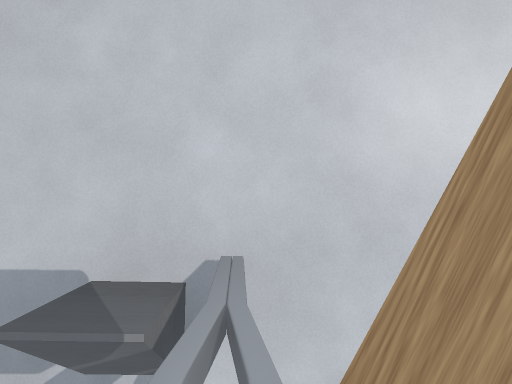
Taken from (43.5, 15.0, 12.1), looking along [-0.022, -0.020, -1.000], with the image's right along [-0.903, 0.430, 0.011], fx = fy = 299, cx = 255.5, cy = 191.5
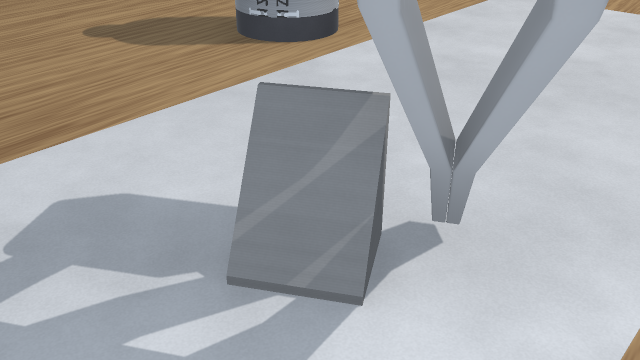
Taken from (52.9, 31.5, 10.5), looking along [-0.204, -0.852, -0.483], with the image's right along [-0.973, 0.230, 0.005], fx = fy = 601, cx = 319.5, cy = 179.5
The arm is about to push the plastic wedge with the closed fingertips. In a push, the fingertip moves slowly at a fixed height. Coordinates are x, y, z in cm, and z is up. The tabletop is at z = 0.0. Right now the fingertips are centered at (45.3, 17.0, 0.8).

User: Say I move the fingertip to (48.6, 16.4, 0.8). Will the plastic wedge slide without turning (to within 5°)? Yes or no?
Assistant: No
